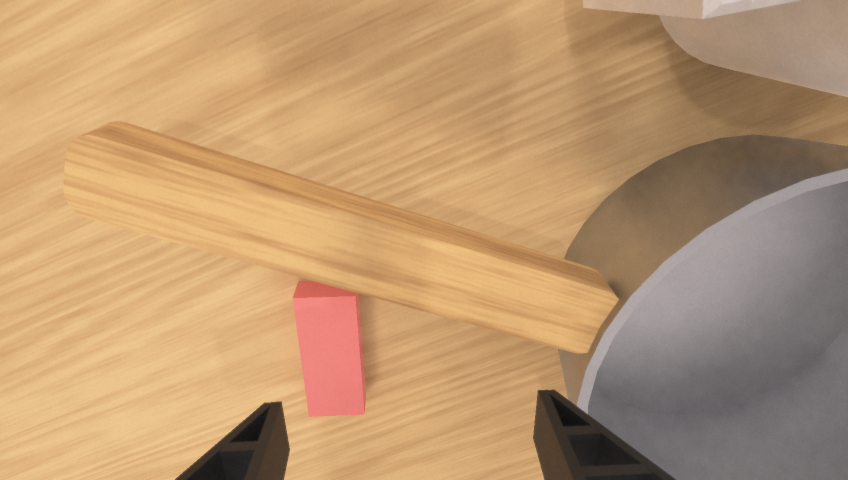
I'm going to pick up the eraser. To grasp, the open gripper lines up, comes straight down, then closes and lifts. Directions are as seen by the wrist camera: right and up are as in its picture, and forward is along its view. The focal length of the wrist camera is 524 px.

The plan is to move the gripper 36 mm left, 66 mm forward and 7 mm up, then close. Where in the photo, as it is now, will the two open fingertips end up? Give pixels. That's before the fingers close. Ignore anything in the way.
[235, 342] and [399, 335]

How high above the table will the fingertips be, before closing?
20 mm

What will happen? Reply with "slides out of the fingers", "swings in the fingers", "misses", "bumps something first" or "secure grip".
misses

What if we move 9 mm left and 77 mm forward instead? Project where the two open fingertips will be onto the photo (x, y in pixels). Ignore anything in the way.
[316, 354] and [470, 348]

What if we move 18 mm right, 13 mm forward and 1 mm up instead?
[368, 405] and [592, 395]

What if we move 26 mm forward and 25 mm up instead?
[309, 309] and [516, 301]

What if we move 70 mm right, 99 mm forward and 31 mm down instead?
[511, 416] and [650, 409]

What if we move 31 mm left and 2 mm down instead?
[154, 434] and [405, 423]

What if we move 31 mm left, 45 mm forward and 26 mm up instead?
[226, 295] and [410, 289]
